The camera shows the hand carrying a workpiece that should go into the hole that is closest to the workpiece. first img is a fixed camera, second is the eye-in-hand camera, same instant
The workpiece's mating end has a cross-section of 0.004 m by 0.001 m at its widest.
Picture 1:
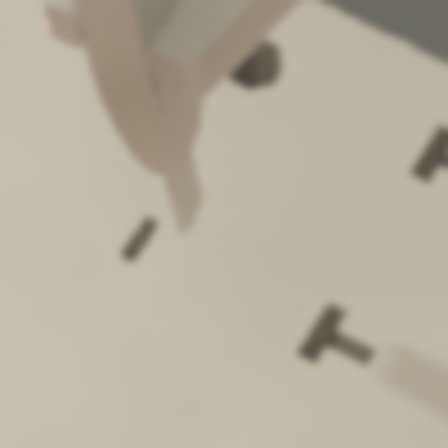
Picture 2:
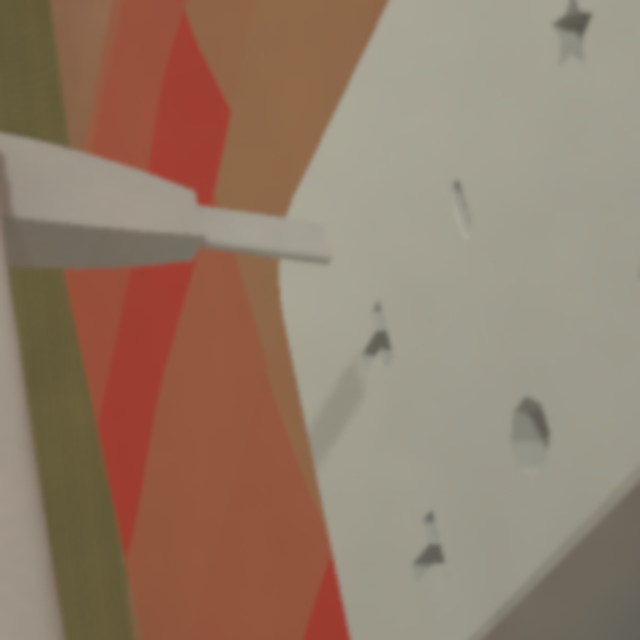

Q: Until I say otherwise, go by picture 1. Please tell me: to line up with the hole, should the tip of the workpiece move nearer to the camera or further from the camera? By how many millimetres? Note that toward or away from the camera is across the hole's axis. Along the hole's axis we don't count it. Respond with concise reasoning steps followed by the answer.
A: Picture 1: leading end at (191, 215), hole at (140, 238)
Picture 2: leading end at (324, 243), hole at (460, 208)
Let g be the gap along the axis, d the offset away from picture 1's camera, and s the offset to the right in picture 1
s ≈ 4.2 mm
In picture 1 it looks 1.8 mm out along the axis: 0.45 g + 0.89 d - 0.01 s = 1.8
In picture 2 it looks 9.7 mm out along the axis: 0.91 g - 0.39 d + 0.15 s = 9.7
Solving: g = 8.9 mm, d = -2.4 mm
=> Further, 2.4 mm

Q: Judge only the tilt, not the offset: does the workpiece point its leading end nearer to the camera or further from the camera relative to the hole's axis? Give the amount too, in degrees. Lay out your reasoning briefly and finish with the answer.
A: Leading end at (191, 215)
30 mm back along its center line: (142, 27)
If it were straight, that would be at (189, 34)
The difference has a component of 9.9 px further from the camera
At about 11.49 px/mm, that's 9.9 / 11.49 = 0.9 mm
Its rear end leans asin(0.9 / 30) = 2° that way, so its leading end points nearer to the camera
=> Nearer, 2°

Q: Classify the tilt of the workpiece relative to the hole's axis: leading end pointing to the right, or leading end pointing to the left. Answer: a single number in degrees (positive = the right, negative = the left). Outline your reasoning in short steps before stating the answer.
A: Leading end at (191, 215)
30 mm back along its center line: (142, 27)
If it were straight, that would be at (189, 34)
The difference has a component of 46.1 px to the left
At about 13.14 px/mm, that's 46.1 / 13.14 = 3.5 mm
Its rear end leans asin(3.5 / 30) = 7° that way, so its leading end points to the right
=> +7
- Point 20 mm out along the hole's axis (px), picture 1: (136, 124)
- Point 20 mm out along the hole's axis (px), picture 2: (199, 198)
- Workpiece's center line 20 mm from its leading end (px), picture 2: (73, 208)
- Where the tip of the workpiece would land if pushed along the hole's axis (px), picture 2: (436, 247)
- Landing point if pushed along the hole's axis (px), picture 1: (191, 264)

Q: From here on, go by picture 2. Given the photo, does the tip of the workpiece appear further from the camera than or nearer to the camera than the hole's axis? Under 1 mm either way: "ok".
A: Further
